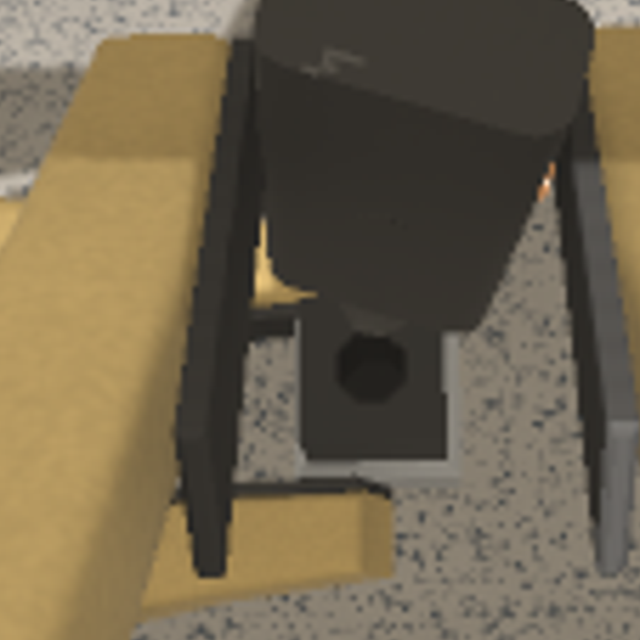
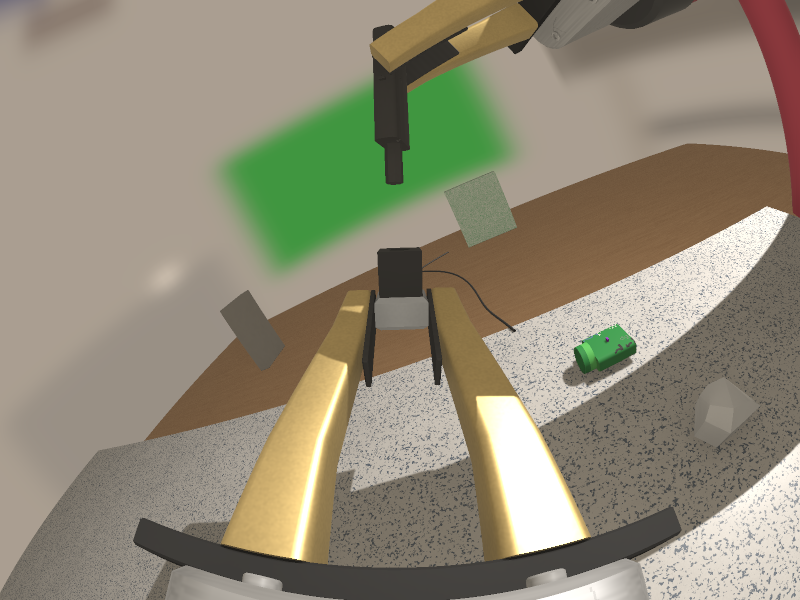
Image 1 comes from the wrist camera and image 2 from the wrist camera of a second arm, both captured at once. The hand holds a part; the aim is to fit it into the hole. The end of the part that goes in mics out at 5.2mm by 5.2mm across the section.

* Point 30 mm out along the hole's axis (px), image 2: [396, 154]
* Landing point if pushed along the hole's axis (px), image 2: [396, 249]
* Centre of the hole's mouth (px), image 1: [371, 366]
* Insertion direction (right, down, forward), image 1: [0.02, 0.36, 0.93]
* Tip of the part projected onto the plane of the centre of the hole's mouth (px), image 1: [384, 357]
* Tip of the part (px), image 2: [394, 183]
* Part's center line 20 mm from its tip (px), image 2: [392, 124]
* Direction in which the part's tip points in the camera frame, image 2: [0.04, 0.98, 0.19]

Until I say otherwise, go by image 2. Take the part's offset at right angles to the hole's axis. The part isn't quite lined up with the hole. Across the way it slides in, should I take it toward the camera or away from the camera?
toward

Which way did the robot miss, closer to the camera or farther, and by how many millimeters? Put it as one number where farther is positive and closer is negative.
+1 mm

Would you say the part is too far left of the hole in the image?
Yes

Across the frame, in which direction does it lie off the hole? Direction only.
left
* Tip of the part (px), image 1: [377, 303]

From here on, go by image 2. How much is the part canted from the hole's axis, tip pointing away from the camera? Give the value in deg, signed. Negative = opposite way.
-4
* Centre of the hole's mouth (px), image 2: [399, 249]

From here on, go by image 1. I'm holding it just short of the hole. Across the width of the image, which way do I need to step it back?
To the left.

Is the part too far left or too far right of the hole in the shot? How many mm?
Right, 1 mm
